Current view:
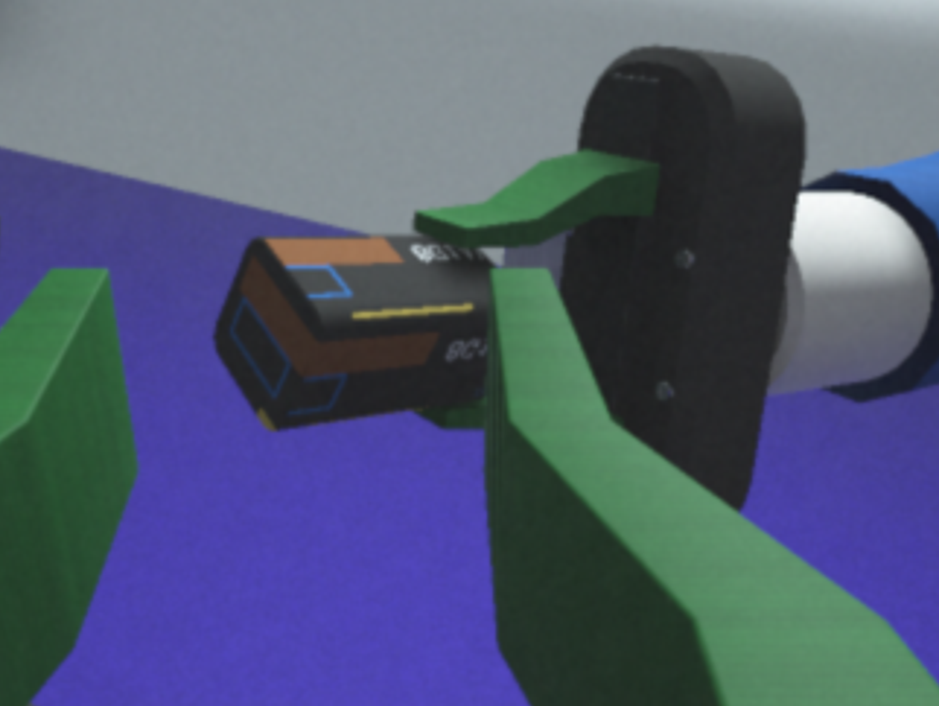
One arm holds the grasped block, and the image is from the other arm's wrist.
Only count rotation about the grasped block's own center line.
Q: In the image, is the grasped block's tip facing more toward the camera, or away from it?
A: Toward
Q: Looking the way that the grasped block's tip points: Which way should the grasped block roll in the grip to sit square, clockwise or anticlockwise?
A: Clockwise
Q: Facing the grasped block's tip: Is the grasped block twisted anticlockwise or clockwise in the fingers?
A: Clockwise
